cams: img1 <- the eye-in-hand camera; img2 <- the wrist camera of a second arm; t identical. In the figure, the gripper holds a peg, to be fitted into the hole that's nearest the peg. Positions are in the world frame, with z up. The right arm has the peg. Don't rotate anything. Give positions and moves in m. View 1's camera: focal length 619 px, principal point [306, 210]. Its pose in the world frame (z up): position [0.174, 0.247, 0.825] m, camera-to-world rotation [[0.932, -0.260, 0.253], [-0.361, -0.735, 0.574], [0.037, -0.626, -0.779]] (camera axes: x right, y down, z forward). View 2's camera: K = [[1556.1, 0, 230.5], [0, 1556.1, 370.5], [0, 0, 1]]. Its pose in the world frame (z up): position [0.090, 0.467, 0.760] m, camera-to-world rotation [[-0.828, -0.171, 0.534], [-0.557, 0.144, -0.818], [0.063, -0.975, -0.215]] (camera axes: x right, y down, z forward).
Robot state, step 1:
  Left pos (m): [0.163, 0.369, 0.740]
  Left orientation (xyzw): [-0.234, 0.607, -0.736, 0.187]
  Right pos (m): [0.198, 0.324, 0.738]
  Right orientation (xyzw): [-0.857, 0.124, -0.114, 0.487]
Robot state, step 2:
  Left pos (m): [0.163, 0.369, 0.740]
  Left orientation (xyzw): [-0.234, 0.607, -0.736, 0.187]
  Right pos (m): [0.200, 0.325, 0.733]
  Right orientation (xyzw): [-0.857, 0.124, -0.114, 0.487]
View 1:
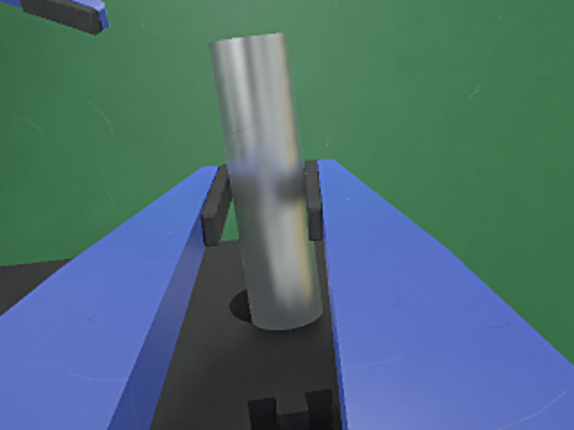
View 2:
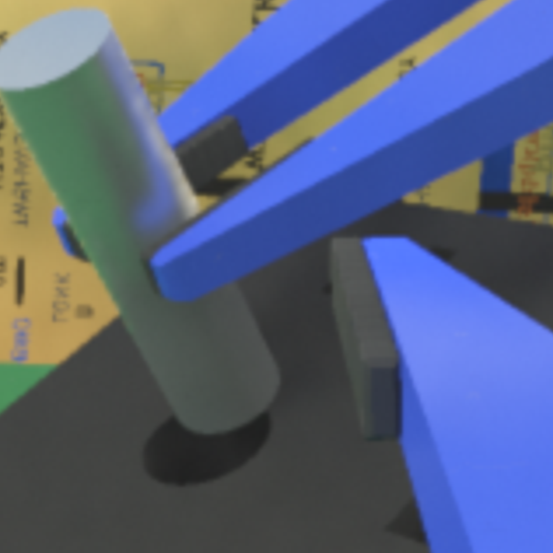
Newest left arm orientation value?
[-0.234, 0.607, -0.736, 0.187]
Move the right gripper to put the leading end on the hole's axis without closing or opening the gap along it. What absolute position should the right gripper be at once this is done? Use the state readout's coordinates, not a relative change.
[0.199, 0.332, 0.729]
